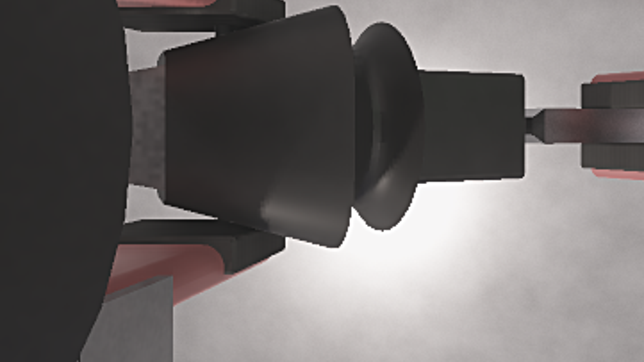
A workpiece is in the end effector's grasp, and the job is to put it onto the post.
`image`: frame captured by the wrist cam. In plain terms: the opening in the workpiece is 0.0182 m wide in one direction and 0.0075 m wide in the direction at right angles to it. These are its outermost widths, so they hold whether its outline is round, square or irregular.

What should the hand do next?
It's lined up and straight, so push it straight on.
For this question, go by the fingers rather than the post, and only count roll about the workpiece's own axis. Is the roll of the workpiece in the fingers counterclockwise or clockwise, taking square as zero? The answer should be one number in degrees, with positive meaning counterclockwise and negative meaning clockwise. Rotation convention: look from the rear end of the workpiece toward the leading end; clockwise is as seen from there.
0
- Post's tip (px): (513, 126)
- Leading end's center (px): (487, 126)
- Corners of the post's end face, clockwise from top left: (496, 117), (532, 117), (532, 135), (496, 134)
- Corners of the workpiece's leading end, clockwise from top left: (455, 82), (526, 73), (526, 179), (455, 170)
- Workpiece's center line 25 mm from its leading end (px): (354, 126)
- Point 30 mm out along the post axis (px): (357, 126)
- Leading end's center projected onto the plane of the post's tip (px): (513, 126)
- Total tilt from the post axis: 0°
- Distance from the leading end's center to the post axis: 0.0 mm
